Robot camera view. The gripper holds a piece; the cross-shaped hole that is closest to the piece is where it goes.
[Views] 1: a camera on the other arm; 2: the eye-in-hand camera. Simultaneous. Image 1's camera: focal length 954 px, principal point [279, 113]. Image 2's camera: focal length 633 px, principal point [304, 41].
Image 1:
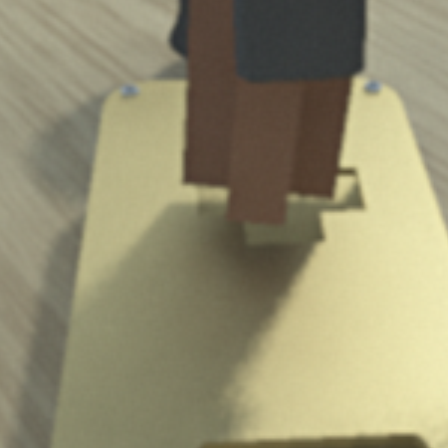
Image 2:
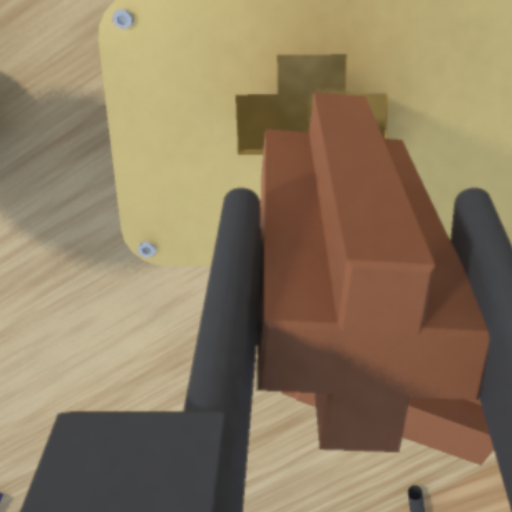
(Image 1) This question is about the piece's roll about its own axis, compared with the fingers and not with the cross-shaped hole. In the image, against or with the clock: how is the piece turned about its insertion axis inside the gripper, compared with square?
with the clock
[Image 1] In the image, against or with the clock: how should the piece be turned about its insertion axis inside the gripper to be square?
against the clock
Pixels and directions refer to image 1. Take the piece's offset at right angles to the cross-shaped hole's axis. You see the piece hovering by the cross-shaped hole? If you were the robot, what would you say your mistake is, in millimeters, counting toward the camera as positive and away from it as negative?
+4 mm
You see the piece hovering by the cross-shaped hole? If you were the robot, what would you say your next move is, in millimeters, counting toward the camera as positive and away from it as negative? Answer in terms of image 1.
-4 mm
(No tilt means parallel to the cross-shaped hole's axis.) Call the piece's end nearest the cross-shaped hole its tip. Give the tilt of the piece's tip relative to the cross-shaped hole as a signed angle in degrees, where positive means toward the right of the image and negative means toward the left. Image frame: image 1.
-4°
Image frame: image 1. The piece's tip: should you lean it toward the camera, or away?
toward
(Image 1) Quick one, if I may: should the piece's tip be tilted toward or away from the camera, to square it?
Toward
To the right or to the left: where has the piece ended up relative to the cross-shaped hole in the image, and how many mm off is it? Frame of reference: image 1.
To the left, 4 mm
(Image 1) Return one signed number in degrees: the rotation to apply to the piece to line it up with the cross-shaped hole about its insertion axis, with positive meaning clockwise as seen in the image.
-6
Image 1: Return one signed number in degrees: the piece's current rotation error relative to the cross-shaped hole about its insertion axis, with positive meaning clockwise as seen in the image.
6
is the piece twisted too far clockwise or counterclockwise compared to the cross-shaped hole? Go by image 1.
clockwise
